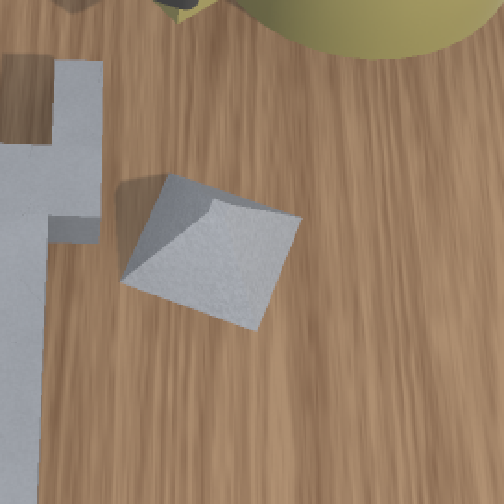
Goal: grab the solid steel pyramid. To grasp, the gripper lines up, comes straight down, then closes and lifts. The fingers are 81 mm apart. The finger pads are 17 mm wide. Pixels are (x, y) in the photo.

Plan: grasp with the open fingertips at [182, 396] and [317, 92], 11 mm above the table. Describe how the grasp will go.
It slips out of the fingers as they lift.
